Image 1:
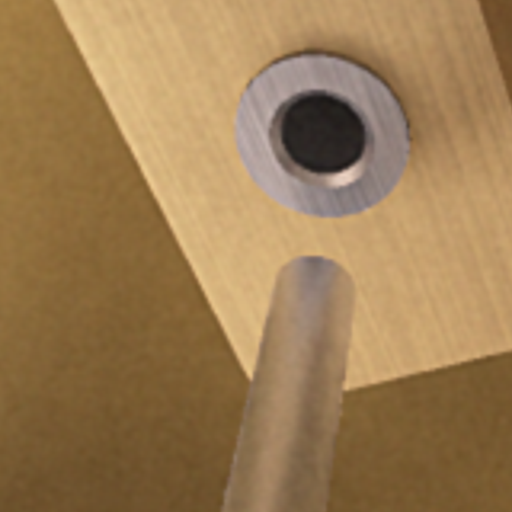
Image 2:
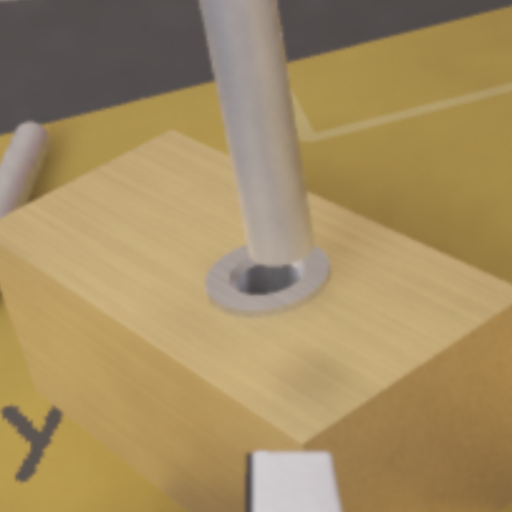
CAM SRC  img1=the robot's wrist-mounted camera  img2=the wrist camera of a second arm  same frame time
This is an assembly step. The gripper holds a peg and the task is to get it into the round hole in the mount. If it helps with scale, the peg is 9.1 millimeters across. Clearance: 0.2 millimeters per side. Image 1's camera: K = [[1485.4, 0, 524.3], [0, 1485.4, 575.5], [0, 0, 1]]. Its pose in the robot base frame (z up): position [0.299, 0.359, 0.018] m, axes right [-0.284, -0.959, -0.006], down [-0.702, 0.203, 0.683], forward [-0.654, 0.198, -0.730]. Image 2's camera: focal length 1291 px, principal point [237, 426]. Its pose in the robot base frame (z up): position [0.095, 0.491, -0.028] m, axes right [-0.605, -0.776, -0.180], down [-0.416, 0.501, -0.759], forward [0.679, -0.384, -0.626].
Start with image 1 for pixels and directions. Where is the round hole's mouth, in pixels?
[322, 139]
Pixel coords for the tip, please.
[315, 292]
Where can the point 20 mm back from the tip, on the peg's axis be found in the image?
[294, 401]
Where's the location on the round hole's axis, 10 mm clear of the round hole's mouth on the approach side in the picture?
[312, 185]
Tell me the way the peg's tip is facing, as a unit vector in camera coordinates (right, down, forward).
[0.00, -0.68, 0.73]
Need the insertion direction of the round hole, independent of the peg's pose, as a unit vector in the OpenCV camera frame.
[0.01, -0.68, 0.73]
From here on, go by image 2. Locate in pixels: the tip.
[282, 247]
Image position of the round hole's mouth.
[266, 273]
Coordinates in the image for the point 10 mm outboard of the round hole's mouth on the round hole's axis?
[255, 215]
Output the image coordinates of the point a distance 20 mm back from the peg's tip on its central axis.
[258, 113]
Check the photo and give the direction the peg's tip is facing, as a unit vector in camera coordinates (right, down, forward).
[0.17, 0.77, 0.62]
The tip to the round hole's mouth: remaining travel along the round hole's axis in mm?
11.1 mm
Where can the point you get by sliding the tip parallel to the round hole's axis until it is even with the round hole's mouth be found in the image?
[294, 313]
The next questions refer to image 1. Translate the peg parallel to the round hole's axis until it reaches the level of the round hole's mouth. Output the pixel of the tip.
[325, 239]
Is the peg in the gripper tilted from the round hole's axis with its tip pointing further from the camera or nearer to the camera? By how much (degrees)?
0 deg
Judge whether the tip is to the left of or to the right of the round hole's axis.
Right
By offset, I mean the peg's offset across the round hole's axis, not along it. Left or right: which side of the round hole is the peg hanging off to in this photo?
right
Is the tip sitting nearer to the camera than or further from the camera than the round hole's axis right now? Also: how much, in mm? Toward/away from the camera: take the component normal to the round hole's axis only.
Further, 11.9 mm
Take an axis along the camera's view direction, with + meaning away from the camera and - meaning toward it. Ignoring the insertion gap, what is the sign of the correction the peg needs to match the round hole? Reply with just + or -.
-
